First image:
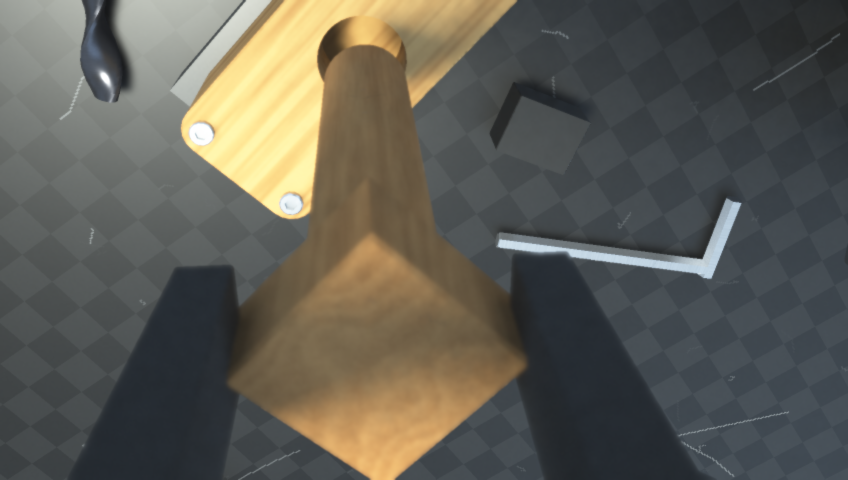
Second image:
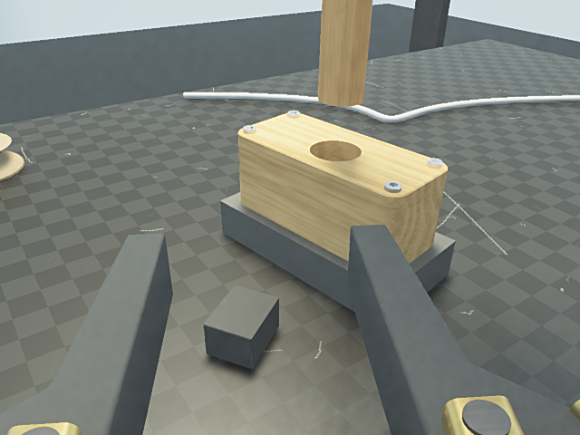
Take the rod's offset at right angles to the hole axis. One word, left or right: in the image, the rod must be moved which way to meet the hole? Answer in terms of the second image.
left
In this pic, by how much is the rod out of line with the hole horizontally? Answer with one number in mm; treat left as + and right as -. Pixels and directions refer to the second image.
-1 mm
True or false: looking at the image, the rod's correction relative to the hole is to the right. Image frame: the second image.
False
